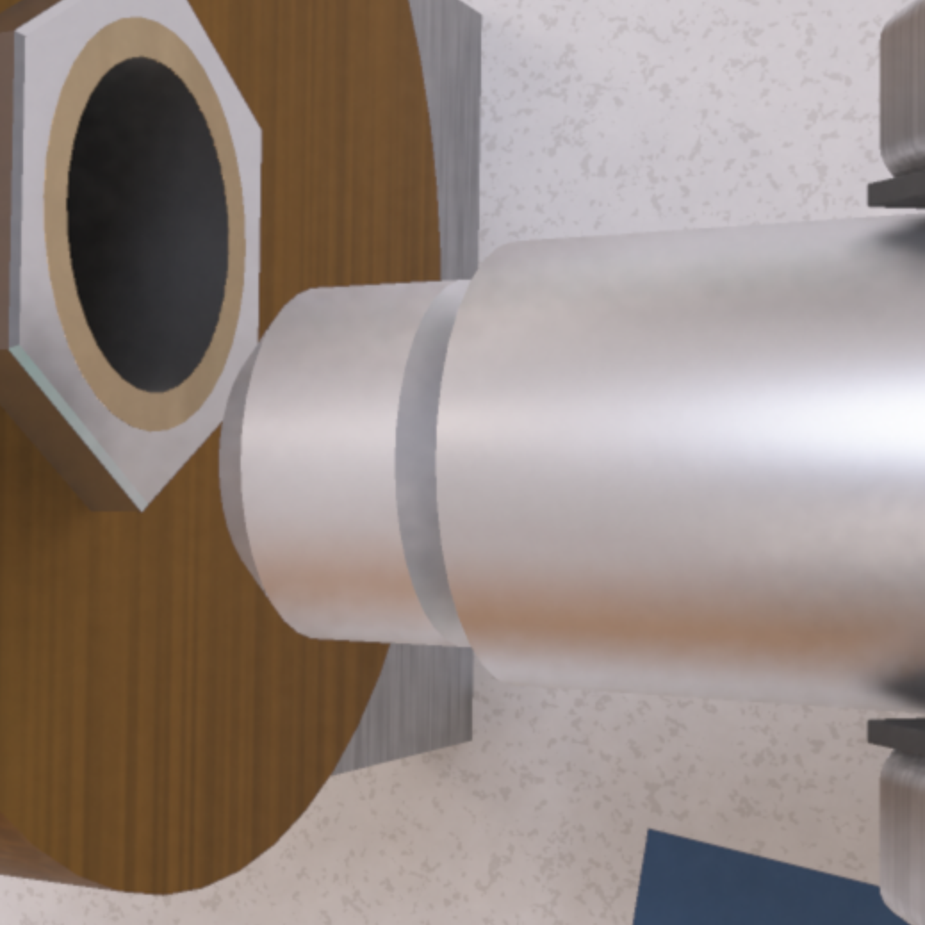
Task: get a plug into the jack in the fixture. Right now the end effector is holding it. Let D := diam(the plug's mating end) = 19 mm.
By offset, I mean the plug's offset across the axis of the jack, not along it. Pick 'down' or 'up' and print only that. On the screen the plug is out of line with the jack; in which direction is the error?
down

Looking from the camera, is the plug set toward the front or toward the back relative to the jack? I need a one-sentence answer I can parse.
It is set toward the front.

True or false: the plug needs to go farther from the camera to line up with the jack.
True

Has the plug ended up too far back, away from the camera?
No

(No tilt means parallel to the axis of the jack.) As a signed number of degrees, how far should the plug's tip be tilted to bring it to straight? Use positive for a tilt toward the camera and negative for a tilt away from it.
+2.2°
